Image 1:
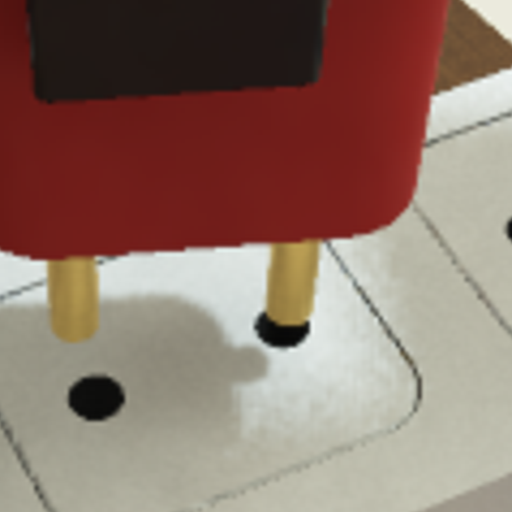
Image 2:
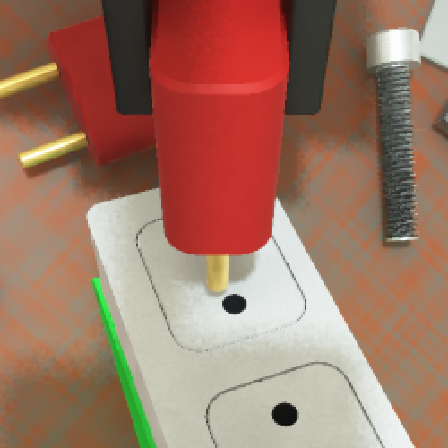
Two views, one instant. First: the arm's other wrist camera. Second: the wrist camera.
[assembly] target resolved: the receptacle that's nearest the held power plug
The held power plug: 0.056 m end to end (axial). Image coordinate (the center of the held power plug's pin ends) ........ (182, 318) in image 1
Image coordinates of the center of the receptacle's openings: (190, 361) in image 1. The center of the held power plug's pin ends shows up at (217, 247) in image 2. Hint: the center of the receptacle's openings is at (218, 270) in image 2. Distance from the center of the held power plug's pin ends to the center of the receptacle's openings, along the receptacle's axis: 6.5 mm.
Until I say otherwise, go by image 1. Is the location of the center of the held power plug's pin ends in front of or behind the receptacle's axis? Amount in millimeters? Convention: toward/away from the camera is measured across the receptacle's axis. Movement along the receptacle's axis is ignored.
0 mm

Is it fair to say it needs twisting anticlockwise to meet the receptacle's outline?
Yes

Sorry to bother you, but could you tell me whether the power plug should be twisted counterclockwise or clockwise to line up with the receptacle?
Counterclockwise
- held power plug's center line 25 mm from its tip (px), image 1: (187, 106)
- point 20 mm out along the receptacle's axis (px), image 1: (195, 208)
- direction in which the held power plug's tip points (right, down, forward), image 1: [0.00, 0.55, 0.84]
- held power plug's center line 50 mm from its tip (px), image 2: (218, 42)
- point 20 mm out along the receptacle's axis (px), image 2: (219, 207)
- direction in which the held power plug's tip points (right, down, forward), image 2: [0.00, 0.55, 0.84]
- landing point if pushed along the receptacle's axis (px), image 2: (217, 266)
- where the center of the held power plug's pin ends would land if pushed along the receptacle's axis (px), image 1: (180, 364)
